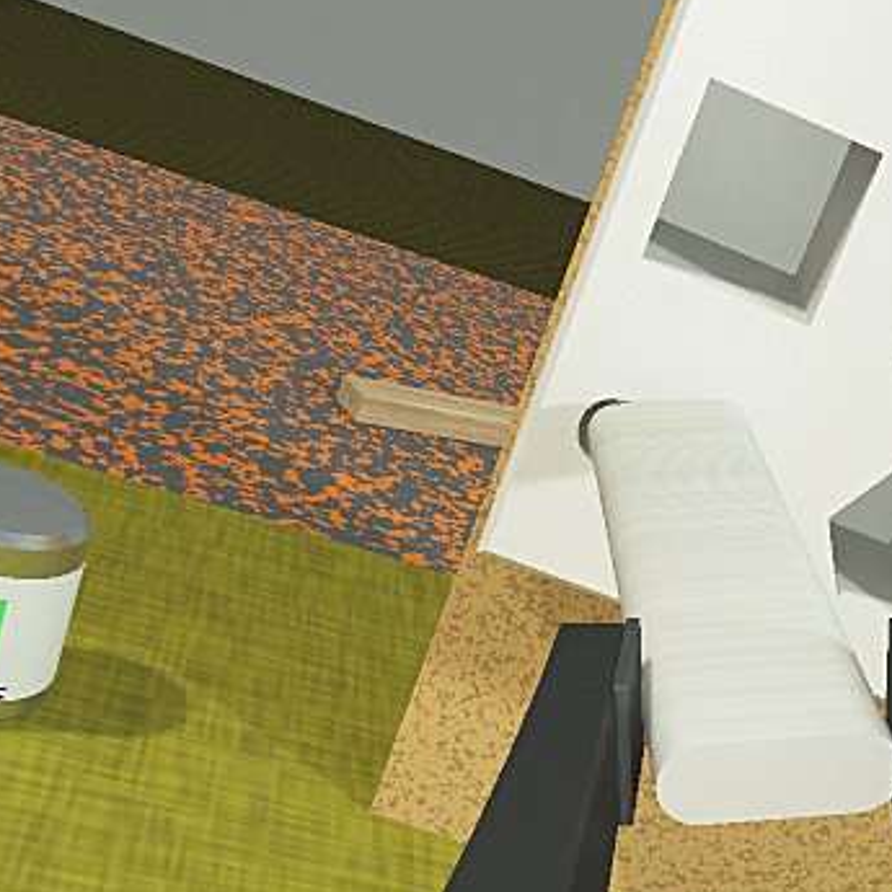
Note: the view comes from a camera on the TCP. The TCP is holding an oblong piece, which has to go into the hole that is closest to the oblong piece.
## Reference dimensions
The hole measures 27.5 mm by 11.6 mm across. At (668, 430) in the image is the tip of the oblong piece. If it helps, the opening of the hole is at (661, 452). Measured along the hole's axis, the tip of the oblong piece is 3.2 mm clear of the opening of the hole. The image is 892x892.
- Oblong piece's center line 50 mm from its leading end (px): (707, 552)
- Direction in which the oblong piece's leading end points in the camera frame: [-0.15, -0.47, 0.87]
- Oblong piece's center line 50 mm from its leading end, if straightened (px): (662, 537)
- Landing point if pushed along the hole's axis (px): (668, 424)

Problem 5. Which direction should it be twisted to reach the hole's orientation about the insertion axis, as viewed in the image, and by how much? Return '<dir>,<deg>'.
clockwise,23

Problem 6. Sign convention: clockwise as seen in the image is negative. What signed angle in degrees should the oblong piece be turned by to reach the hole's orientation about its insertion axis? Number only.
-23

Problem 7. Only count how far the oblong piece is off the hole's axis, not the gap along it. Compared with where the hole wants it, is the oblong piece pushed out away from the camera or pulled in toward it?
Pulled in

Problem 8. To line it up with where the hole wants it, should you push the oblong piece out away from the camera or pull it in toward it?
Push out

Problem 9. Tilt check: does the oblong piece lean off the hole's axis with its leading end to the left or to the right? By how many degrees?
Left, 7 degrees

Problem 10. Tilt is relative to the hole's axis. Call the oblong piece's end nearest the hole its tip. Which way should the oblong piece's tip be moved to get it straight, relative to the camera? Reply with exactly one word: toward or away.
away

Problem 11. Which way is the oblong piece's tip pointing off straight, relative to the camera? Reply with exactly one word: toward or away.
toward
